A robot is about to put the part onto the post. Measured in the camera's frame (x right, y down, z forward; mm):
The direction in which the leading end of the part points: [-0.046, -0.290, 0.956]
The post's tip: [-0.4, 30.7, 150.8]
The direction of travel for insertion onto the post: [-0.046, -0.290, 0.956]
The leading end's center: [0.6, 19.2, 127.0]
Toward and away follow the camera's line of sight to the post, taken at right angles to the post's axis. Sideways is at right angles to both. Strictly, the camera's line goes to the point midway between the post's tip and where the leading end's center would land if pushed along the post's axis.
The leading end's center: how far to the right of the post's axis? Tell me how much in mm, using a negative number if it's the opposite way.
1.7
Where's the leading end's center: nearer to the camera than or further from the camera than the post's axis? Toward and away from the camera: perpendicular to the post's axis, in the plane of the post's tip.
Nearer
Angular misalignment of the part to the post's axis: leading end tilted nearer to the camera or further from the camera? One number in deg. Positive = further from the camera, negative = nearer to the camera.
0
